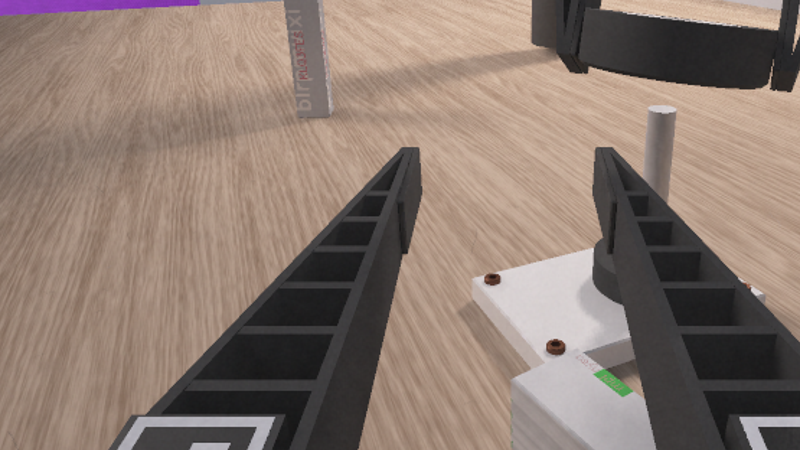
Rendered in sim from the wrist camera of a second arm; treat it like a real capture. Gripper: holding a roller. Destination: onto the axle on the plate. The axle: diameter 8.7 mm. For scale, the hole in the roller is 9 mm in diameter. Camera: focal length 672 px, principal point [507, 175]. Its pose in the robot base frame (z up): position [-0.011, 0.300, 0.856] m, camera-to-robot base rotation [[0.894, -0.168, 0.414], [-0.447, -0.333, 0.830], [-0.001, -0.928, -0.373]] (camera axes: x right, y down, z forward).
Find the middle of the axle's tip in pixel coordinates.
[662, 108]
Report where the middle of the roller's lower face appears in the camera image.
[670, 73]
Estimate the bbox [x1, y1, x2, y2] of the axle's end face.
[648, 105, 676, 112]
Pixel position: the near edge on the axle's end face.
[661, 112]
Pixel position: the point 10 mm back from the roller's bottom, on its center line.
[678, 23]
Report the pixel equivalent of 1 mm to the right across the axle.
3.3
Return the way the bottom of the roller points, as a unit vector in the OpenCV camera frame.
[-0.11, 0.96, 0.27]
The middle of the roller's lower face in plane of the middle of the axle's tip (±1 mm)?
No
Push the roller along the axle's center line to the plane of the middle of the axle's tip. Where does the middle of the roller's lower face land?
[659, 194]
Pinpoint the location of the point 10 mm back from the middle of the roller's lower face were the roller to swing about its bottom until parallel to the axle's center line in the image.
[674, 23]
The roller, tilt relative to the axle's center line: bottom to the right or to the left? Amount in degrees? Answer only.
Left, 5°
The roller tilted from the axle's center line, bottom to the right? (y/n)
No
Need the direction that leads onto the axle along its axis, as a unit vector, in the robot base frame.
[0.00, 0.00, -1.00]
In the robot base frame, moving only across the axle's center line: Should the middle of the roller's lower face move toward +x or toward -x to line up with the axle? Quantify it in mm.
+x, 43.0 mm
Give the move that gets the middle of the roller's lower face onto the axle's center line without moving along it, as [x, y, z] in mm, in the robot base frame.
[43.0, 52.8, 0.0]
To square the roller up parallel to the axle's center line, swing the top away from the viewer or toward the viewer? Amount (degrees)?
Toward, 8°
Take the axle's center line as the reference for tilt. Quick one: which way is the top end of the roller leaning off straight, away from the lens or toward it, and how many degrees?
Away from the lens, 8°
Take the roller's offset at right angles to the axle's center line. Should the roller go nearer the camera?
No
